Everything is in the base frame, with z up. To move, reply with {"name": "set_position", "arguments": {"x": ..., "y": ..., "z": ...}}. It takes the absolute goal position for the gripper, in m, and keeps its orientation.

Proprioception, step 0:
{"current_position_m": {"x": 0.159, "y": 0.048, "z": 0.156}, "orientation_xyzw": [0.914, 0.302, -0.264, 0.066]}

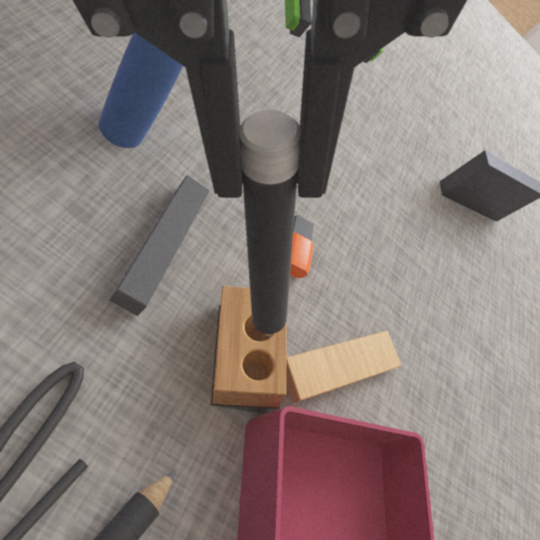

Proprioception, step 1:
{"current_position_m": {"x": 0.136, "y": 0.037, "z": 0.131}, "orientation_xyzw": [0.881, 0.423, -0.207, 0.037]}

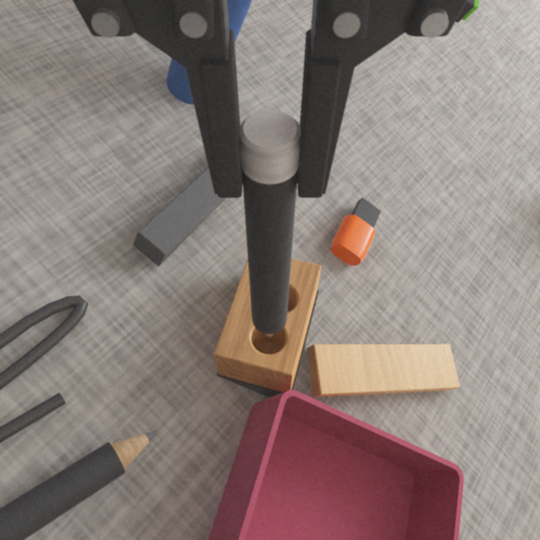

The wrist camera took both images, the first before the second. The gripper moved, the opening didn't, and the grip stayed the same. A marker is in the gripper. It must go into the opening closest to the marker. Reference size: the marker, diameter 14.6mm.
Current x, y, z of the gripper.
{"x": 0.136, "y": 0.037, "z": 0.131}
